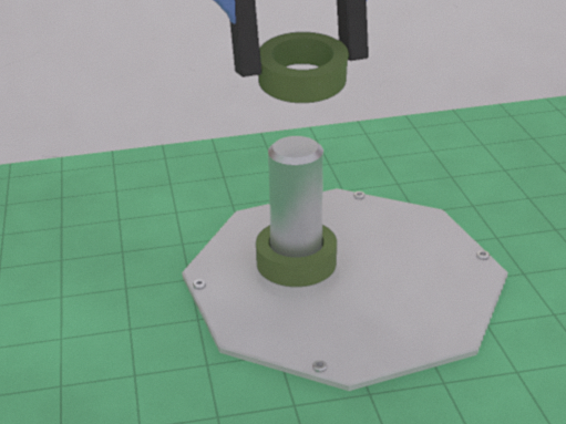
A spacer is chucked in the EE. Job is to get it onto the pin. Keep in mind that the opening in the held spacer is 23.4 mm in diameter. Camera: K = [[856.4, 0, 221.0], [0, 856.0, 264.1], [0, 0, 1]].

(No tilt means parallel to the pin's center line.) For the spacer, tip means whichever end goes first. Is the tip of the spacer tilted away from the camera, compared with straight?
Yes
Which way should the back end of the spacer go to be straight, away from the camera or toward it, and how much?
Away from the camera, 7 degrees.
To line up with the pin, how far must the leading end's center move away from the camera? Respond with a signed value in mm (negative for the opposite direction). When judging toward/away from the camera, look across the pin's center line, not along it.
-14.4
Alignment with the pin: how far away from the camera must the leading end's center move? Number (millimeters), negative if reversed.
-14.4
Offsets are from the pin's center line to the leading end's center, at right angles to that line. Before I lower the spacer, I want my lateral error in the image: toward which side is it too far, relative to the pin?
The right.
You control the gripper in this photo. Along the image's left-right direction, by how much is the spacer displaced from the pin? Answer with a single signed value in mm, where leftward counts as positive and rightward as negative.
-2.6 mm
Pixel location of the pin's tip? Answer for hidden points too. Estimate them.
[295, 146]
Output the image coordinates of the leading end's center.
[302, 79]
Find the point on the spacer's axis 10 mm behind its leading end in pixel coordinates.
[302, 56]
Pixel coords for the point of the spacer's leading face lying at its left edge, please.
[257, 80]
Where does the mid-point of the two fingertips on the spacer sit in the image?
[301, 65]
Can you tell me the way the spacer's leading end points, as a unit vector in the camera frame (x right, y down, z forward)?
[0.04, 0.73, 0.68]
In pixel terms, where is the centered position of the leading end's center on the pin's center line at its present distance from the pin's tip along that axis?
[295, 96]
